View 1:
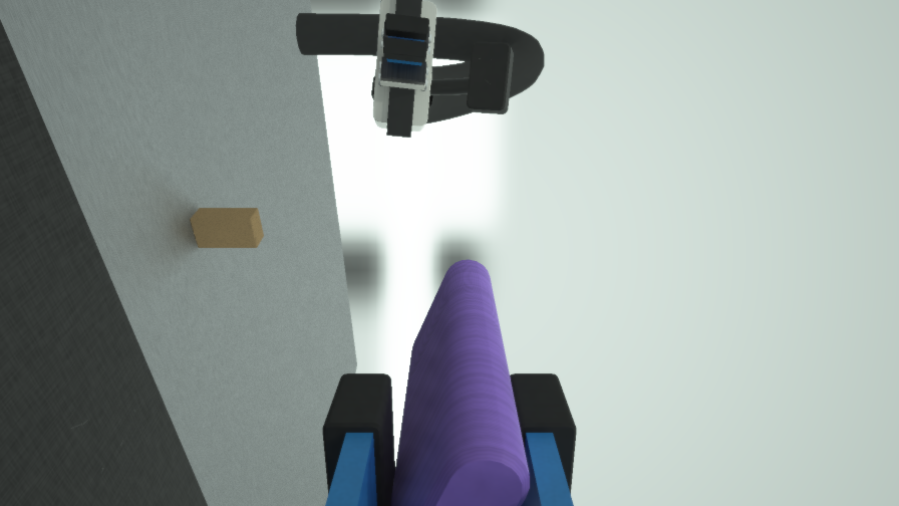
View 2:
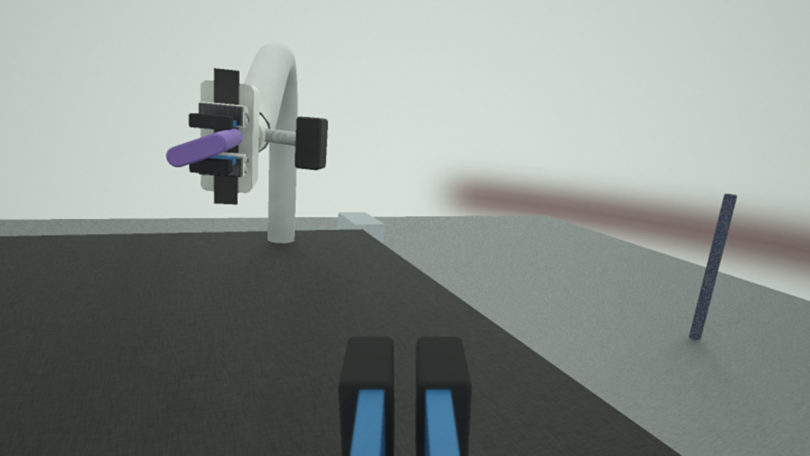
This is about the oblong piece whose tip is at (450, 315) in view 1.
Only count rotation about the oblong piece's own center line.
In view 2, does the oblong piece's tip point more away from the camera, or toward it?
Toward

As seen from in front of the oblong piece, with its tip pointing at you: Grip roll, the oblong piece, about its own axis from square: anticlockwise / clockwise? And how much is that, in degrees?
24° anticlockwise

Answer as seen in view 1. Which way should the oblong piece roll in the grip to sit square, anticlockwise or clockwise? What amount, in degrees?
24° anticlockwise
